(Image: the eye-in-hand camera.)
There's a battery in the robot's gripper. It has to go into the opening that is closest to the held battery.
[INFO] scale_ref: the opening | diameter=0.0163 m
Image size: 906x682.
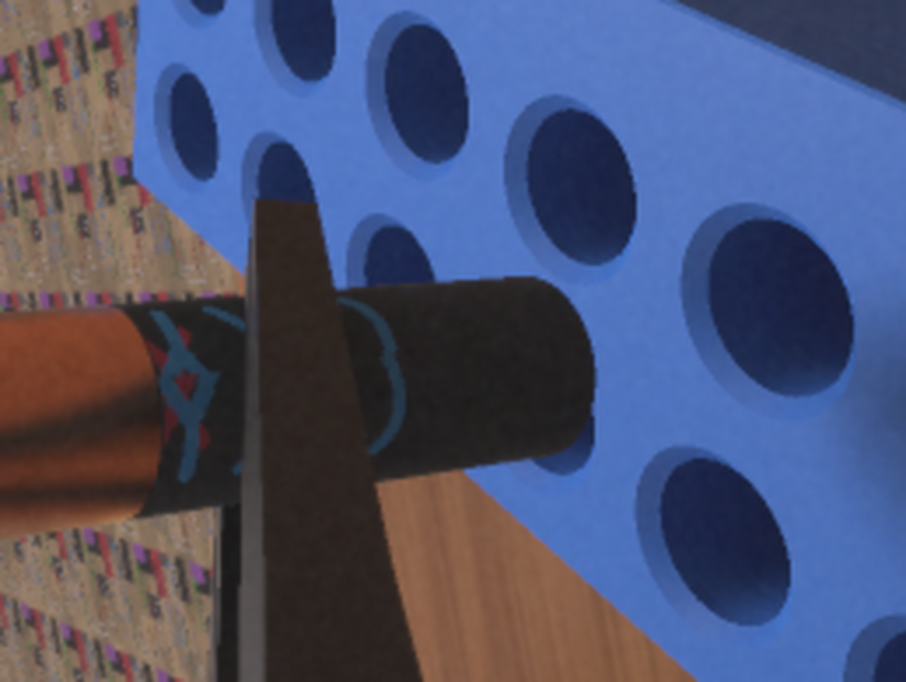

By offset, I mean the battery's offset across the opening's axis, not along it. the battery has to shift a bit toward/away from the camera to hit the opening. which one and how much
away, 1.1 mm

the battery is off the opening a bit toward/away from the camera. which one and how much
toward, 1.1 mm

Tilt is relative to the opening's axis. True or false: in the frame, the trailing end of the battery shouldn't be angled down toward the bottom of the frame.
False

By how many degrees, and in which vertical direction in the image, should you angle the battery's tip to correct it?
8° up

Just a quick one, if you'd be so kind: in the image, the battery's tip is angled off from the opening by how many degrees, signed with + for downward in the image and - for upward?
+8°

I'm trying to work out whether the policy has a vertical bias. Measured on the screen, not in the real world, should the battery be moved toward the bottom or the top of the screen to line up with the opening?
Bottom

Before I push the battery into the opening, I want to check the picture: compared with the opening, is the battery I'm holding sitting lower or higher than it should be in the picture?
higher

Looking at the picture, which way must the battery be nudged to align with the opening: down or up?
Down

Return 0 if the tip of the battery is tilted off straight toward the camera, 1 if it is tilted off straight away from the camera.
1

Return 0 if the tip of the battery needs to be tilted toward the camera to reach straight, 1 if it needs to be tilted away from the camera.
0

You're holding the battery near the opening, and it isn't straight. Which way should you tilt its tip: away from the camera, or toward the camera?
toward
